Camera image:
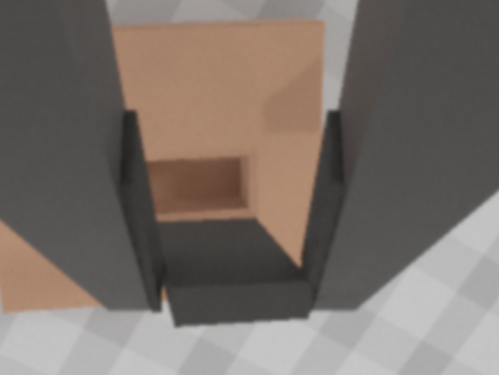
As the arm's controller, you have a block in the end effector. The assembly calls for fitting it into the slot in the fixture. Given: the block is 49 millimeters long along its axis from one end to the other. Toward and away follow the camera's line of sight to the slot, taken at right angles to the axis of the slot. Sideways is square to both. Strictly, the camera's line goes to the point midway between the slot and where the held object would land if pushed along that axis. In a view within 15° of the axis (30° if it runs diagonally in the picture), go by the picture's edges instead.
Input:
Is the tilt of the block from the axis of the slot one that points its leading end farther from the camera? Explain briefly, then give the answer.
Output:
If it were straight, the block would be seen about 18° from end-on
It's seen about 15° from end-on
Its rear end leans 18 - 15 = 3° closer to the camera, so its leading end points farther from the camera
So: Yes

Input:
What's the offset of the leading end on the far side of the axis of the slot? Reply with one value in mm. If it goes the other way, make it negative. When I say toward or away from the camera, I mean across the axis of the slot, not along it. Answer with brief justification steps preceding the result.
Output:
Leading end at (204, 234), slot at (192, 187)
Gap along the axis ≈ 25.5 mm
Pushed straight in, it lands at (192, 205)
Its miss has a component of 16.2 px farther from the camera
Scale that way ≈ 4.04 px/mm
Offset = 16.2 / 4.04 = 4.0 mm
So: 4.0
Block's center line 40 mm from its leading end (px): (233, 287)
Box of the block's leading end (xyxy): [152, 216, 255, 252]
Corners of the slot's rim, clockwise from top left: (130, 163), (250, 156), (250, 210), (135, 217)
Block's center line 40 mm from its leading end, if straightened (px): (233, 300)
